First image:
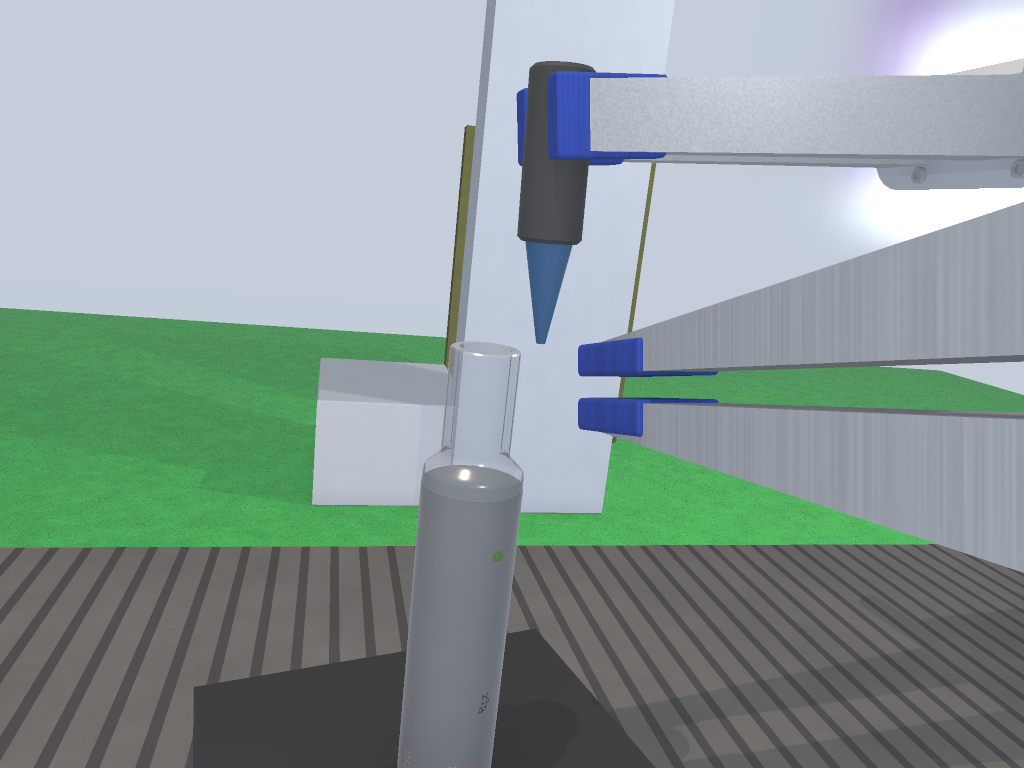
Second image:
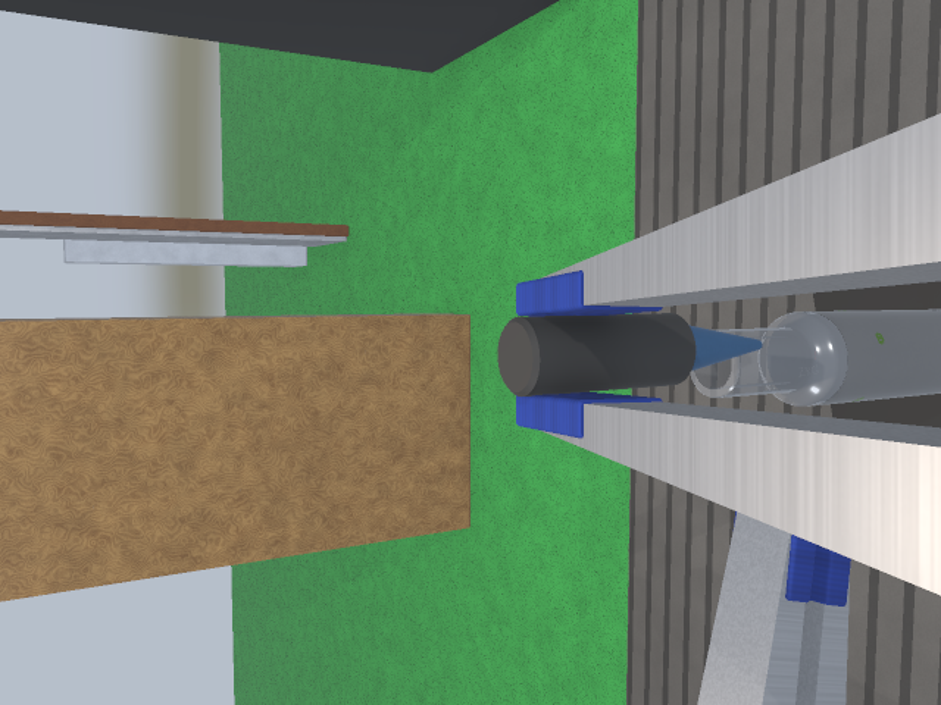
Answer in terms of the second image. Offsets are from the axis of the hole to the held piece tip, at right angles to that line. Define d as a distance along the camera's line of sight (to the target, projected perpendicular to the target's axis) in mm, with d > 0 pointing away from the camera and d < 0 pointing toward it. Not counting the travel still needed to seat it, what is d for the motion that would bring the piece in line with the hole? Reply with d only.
15.7
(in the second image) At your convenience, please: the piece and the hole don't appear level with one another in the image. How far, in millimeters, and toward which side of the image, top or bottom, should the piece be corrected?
Toward the bottom, 4.1 mm
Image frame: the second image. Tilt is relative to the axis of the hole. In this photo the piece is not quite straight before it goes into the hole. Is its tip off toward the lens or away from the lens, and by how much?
Toward the lens, 2°
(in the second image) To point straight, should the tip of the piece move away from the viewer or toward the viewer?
away
